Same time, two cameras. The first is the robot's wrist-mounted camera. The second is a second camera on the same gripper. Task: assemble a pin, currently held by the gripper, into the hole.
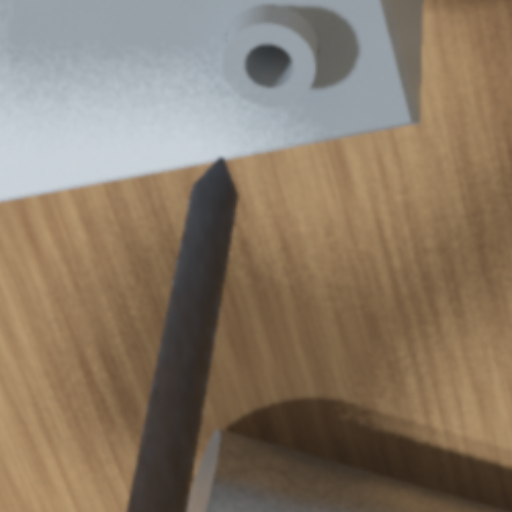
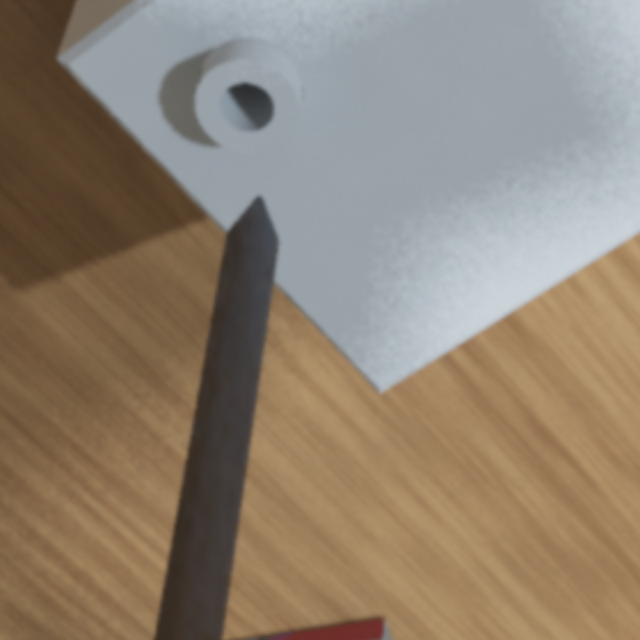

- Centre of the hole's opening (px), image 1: (269, 66)
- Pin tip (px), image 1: (221, 159)
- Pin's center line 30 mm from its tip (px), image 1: (170, 436)
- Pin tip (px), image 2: (259, 198)
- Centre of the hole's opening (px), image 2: (247, 107)
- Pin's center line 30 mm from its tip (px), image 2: (207, 522)
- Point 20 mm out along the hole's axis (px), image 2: (213, 277)
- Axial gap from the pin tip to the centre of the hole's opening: 13 mm
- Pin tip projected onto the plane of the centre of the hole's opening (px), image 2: (277, 94)
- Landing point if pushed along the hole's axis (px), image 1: (237, 66)
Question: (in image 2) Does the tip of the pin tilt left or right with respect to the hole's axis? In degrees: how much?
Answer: 0 degrees
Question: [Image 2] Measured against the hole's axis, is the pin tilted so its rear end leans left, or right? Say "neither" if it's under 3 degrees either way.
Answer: neither
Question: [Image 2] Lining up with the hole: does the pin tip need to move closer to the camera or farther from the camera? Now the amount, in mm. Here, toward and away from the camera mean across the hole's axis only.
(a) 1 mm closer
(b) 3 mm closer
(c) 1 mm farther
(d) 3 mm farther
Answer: c
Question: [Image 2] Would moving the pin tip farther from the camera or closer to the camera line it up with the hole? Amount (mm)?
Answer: Farther, 1 mm
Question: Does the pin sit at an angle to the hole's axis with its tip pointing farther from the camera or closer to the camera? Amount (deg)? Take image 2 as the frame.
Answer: Closer, 1 degree
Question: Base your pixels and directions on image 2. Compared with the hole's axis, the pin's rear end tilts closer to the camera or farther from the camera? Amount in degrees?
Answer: Farther, 1 degree
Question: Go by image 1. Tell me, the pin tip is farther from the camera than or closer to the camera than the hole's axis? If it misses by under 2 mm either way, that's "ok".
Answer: ok
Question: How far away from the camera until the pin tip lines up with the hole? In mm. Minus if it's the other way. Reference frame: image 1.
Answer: 0
